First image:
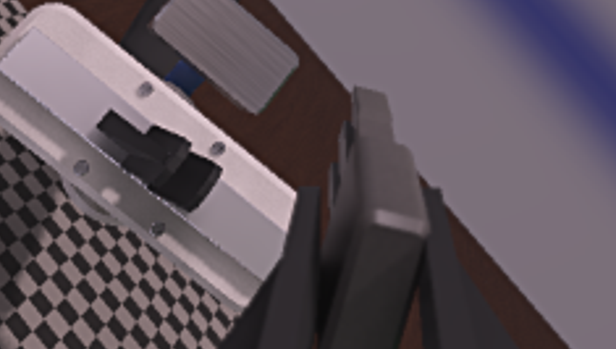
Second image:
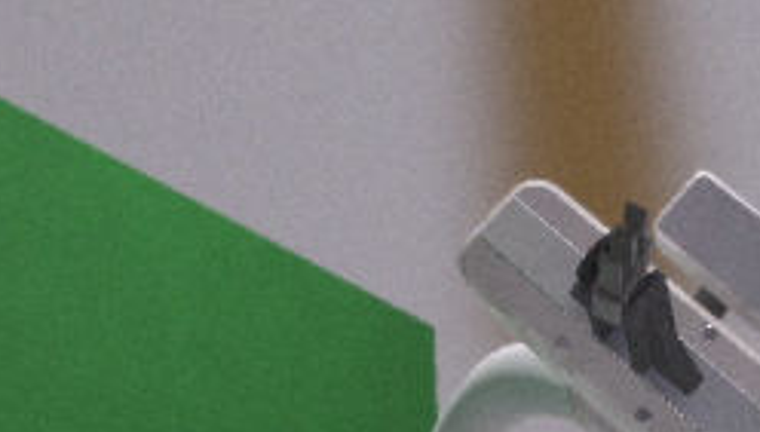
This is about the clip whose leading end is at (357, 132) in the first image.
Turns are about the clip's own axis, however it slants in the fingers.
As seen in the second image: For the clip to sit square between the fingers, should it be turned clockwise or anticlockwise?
clockwise

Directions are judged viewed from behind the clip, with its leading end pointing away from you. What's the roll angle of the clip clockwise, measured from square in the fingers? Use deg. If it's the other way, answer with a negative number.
16

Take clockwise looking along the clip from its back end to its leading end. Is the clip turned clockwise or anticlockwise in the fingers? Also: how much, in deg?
clockwise, 16 deg
